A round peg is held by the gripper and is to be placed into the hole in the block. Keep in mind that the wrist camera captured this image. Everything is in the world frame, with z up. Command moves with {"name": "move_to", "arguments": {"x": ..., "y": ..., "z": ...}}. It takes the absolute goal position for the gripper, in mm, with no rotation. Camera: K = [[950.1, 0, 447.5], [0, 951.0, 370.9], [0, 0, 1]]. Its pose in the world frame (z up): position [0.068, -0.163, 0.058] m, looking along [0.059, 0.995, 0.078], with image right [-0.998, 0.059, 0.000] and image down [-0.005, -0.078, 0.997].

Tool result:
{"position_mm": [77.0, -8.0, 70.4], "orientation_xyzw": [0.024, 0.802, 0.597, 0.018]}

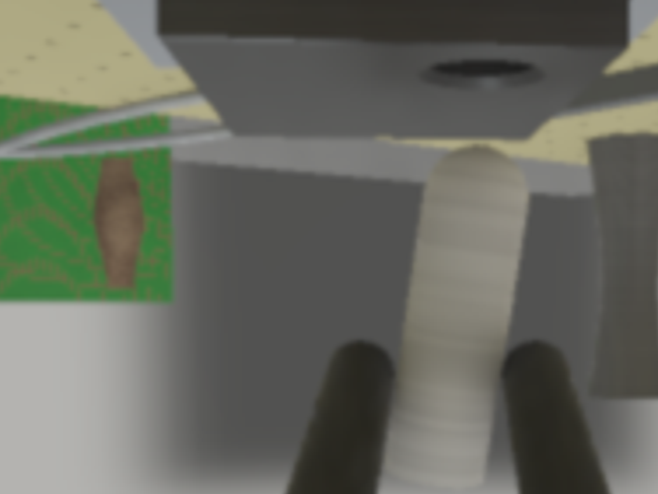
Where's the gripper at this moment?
[77.0, -8.0, 70.4]
